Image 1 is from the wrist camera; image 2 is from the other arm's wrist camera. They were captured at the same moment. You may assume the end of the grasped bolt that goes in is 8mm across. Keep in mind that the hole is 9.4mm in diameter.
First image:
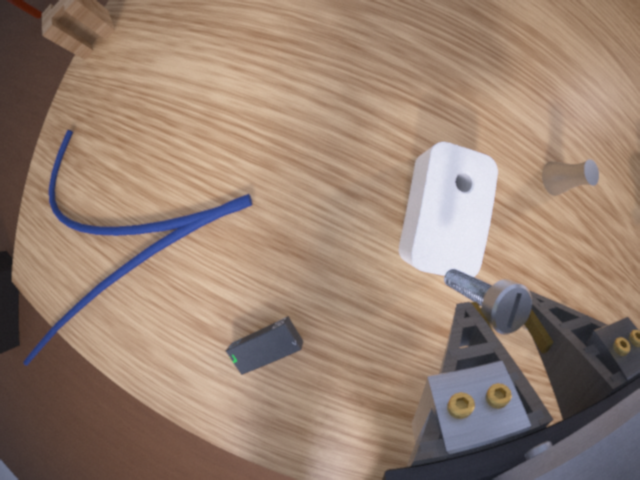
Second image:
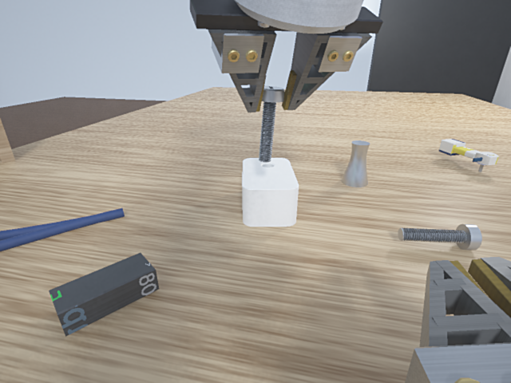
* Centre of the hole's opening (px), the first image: [464, 182]
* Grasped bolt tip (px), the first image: [452, 277]
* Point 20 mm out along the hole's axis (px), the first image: [484, 177]
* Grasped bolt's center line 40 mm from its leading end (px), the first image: [509, 308]
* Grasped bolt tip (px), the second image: [264, 160]
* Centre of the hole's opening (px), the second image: [267, 164]
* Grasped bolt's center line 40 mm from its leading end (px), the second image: [270, 92]
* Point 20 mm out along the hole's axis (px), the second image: [268, 139]
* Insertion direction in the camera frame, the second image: [0.00, 0.90, 0.43]
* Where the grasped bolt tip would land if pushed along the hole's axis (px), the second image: [264, 188]
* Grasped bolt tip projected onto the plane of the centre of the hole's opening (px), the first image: [437, 269]
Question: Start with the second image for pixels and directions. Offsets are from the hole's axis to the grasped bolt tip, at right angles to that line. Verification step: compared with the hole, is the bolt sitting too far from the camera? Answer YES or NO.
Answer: NO
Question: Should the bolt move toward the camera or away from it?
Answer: away
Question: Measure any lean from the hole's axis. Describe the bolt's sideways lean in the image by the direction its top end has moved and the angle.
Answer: Right, 3.7°
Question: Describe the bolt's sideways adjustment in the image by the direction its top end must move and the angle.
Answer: Left, 3.7°
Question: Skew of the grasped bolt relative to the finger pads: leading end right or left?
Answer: Left
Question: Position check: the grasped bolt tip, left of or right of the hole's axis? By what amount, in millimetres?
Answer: Left, 2.2 mm
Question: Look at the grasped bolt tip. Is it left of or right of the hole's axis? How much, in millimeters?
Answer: Left, 2.2 mm
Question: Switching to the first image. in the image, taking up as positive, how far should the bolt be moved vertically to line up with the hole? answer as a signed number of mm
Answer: +41.7 mm
